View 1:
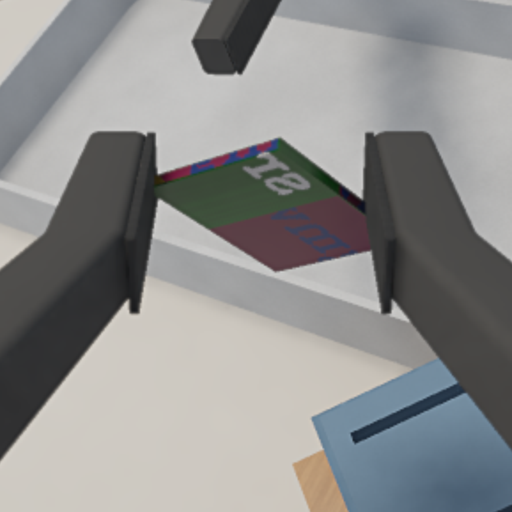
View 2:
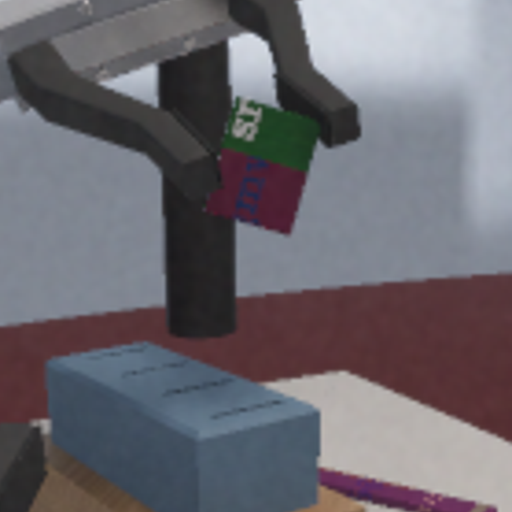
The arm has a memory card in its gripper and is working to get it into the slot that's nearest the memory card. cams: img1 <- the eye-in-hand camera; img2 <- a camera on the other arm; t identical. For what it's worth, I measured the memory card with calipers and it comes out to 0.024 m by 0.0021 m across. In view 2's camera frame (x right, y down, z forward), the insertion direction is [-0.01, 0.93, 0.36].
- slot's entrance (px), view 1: (411, 411)
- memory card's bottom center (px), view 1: (338, 252)
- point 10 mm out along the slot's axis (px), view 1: (399, 384)
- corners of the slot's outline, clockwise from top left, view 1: (349, 433), (468, 377), (474, 388), (354, 444)
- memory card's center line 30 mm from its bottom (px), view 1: (218, 170)
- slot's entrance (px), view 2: (248, 408)
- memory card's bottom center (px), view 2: (246, 223)
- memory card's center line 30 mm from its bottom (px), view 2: (277, 116)
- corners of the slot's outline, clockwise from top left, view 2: (209, 415), (280, 399), (286, 402), (214, 418)
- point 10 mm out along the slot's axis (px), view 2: (248, 373)
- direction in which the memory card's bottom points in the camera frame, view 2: [-0.27, 0.96, 0.13]
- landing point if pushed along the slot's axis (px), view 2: (247, 408)
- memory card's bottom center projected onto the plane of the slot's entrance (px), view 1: (413, 411)
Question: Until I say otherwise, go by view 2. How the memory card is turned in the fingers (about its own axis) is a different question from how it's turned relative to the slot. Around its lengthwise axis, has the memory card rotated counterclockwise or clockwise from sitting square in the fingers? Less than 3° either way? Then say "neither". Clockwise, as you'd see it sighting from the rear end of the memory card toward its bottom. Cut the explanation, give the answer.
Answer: clockwise
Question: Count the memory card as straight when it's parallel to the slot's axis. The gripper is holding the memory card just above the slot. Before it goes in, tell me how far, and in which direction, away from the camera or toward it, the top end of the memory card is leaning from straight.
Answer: 12.6 degrees, away from the camera
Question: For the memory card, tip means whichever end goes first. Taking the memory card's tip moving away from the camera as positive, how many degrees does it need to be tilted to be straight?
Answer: 12.6°
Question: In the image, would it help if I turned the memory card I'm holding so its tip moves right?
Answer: Yes
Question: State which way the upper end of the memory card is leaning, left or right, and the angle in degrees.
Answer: Right, 15.6 degrees
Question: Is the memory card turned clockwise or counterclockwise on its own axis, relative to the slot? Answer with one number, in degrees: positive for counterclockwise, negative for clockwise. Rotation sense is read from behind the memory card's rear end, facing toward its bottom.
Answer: -28.3
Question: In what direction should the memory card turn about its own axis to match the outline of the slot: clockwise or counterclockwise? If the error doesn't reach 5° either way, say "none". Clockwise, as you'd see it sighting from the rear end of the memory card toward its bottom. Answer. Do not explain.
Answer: counterclockwise
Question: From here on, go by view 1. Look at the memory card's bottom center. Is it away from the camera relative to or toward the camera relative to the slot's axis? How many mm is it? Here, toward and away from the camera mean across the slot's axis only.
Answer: toward, 0.1 mm
